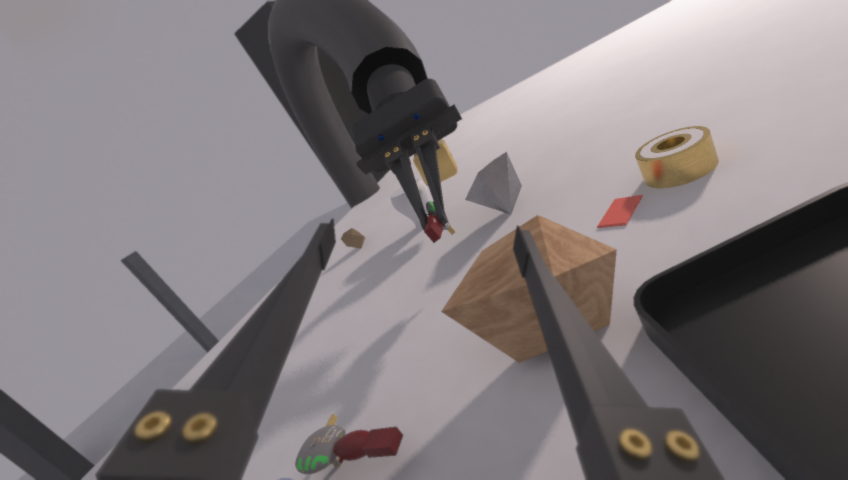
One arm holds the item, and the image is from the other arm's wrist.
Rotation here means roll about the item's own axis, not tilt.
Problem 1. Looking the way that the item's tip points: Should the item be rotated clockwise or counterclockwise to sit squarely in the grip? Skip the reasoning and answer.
counterclockwise
